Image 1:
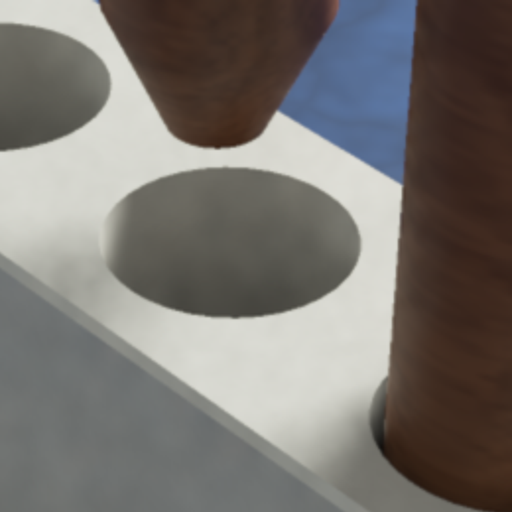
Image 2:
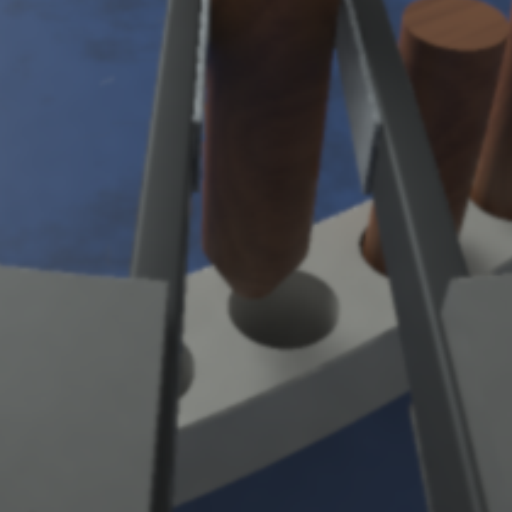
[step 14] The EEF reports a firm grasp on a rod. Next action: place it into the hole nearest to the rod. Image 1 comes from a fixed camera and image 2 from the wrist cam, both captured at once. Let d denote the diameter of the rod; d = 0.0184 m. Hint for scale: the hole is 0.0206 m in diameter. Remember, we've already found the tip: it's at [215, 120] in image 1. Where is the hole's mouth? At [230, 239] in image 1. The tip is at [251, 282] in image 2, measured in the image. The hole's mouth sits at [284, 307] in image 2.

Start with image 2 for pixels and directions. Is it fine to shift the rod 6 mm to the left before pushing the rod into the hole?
Not yet. That move goes the wrong way. Move the rod 6 mm to the right. Then slide it straight in.
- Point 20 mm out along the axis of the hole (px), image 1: [236, 18]
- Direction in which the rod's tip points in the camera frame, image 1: [0.01, 0.77, 0.64]
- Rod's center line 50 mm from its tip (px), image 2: [270, 57]
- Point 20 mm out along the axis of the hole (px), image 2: [293, 234]
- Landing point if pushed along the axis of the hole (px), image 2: [249, 306]
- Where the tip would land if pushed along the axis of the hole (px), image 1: [214, 195]

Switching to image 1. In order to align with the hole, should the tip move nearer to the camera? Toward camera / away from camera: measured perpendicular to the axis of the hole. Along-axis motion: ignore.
Yes

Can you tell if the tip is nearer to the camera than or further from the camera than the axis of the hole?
Further
